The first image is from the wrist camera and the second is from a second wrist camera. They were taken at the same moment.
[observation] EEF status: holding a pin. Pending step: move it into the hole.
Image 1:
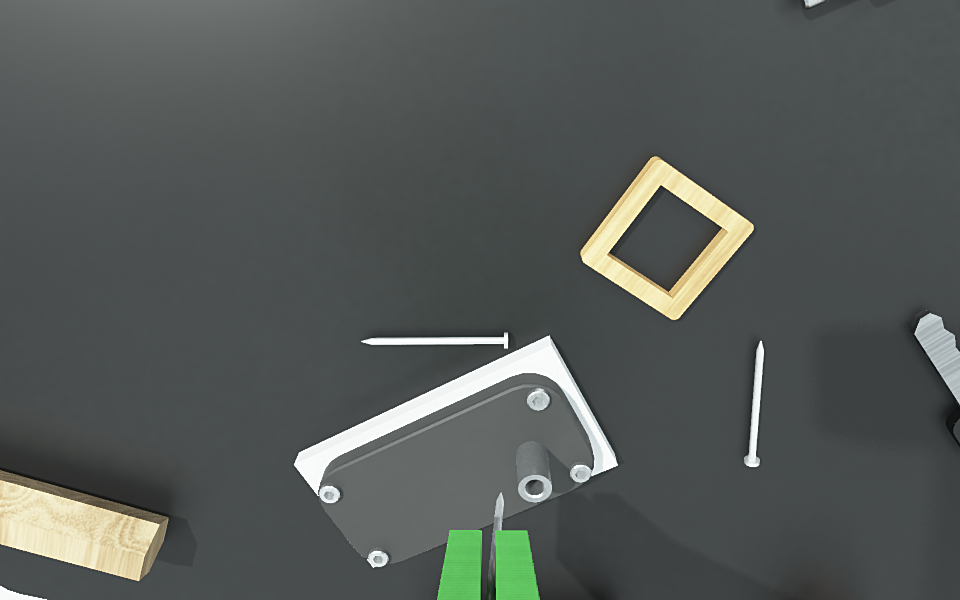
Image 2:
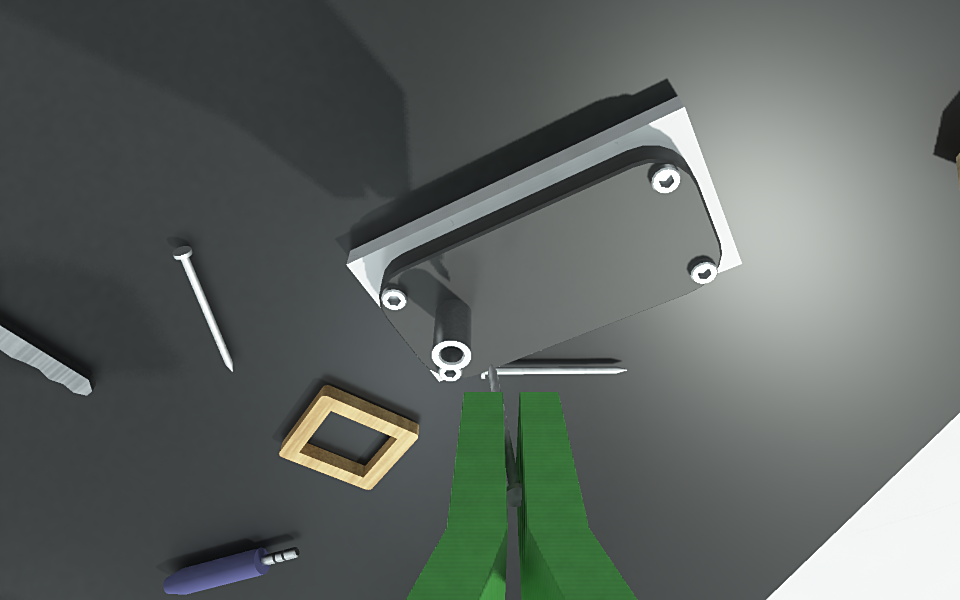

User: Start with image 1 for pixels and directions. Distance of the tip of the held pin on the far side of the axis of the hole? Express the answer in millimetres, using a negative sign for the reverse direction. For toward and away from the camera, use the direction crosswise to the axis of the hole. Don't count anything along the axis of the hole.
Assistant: -1.1

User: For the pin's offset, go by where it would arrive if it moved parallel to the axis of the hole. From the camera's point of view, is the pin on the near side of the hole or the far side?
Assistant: The near side.

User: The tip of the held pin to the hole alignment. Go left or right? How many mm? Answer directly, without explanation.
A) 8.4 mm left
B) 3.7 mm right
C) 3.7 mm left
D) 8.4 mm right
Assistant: D

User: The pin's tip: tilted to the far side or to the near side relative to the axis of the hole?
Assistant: Near side

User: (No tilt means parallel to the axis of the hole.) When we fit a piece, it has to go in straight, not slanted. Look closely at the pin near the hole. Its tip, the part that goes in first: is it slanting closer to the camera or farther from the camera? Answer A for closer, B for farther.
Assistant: A
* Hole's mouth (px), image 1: (535,488)
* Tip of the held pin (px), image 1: (501,492)
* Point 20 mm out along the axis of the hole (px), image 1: (540,547)
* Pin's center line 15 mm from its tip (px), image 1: (495,543)
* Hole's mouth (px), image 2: (451,355)
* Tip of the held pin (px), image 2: (491,364)
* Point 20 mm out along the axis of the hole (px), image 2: (448,426)
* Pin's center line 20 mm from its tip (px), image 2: (502,424)
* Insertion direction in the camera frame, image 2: [0.00, -0.61, 0.79]
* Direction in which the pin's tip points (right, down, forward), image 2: [-0.09, -0.47, 0.88]
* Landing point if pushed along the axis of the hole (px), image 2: (490,357)
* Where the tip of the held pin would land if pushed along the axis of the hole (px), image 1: (501,486)

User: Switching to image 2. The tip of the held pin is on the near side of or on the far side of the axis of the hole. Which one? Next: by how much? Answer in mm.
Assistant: 0.4 mm to the far side
